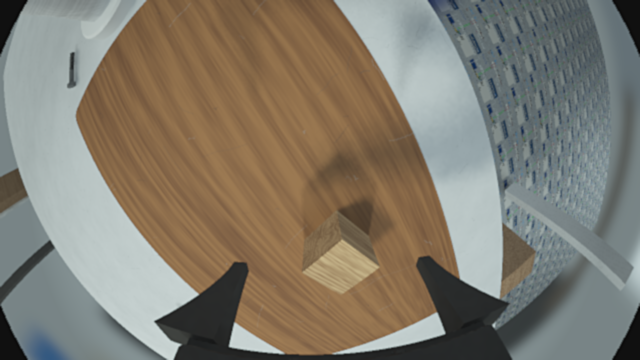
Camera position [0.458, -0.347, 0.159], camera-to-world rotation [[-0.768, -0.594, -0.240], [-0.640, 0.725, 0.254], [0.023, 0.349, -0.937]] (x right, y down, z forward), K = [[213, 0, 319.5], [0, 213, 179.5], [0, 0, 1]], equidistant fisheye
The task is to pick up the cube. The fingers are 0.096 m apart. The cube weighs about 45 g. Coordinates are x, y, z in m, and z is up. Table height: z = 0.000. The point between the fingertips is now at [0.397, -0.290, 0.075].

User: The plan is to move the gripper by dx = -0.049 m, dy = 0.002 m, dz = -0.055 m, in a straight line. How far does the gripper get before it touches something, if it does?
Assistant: About 0.062 m

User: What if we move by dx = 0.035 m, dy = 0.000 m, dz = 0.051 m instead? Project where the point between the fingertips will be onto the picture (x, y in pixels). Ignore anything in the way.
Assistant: [260, 327]

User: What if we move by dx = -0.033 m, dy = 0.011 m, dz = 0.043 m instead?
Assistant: [375, 358]

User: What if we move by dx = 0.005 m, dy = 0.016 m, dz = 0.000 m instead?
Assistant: [309, 279]

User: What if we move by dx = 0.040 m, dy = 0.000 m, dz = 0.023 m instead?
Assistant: [262, 260]

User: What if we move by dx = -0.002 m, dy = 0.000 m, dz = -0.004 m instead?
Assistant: [337, 264]

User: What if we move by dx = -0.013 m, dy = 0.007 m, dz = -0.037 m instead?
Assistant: [338, 245]

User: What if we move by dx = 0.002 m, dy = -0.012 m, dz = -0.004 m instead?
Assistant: [346, 248]

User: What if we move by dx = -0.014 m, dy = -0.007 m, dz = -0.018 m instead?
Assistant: [356, 250]
